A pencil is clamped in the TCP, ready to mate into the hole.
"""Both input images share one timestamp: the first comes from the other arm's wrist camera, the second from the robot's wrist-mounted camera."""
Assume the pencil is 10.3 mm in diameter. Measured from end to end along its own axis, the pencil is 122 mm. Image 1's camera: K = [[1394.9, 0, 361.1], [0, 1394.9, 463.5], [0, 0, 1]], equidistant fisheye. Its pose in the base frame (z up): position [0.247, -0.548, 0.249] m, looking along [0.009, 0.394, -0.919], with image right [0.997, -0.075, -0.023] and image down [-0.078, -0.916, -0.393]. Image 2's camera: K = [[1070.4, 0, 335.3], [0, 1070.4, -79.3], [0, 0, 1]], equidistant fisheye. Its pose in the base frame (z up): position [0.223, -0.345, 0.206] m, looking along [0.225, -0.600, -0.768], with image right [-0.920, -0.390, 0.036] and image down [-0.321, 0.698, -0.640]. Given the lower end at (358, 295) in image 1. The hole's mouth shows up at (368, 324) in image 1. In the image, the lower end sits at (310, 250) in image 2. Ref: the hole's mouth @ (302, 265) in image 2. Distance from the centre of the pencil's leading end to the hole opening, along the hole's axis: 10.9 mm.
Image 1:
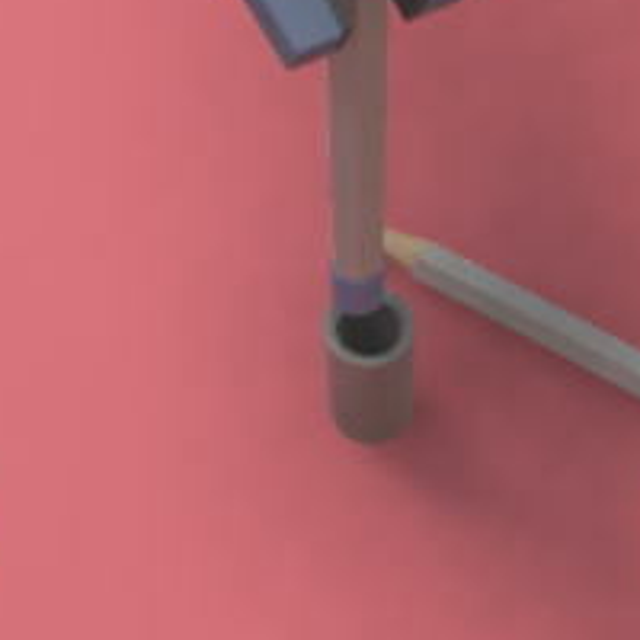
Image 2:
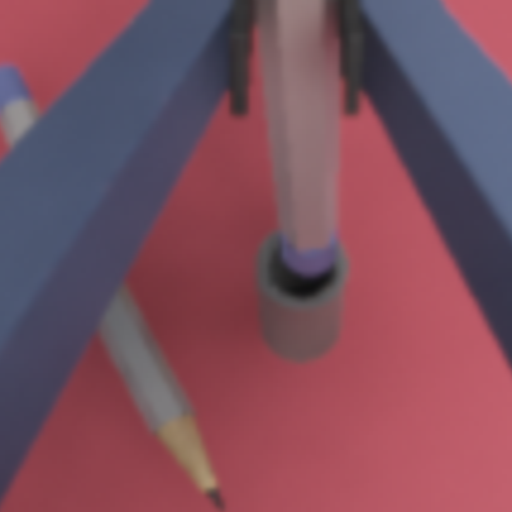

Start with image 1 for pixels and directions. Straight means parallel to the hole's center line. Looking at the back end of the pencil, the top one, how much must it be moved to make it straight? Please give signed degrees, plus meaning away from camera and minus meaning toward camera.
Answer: -2°
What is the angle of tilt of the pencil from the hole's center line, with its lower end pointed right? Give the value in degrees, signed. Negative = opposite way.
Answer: -1
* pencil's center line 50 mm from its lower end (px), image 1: (356, 129)
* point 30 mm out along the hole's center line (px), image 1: (365, 243)
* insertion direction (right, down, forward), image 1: [0.02, 0.39, 0.92]
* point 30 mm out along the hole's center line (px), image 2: (303, 201)
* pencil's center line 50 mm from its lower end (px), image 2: (303, 127)
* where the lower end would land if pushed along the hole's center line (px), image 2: (309, 271)
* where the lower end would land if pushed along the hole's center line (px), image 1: (359, 322)
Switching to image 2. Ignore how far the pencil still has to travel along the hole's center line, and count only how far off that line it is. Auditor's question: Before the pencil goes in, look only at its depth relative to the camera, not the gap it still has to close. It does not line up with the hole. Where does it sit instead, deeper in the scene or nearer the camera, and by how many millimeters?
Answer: Nearer the camera, 1 mm
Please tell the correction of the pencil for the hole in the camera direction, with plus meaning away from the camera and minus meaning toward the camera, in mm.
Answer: +1 mm
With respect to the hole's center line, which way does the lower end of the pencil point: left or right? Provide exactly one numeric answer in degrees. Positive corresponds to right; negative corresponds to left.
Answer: 2
